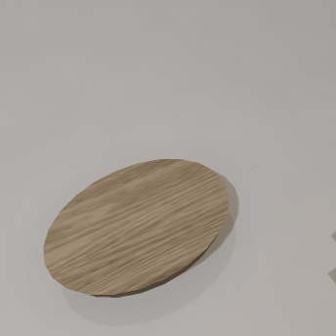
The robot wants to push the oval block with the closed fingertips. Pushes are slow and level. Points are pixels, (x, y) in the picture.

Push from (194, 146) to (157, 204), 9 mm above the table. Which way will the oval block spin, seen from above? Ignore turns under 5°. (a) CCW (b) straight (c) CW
b

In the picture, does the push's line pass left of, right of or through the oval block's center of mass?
Through it

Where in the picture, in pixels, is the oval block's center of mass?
(140, 226)

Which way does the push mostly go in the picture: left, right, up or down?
down
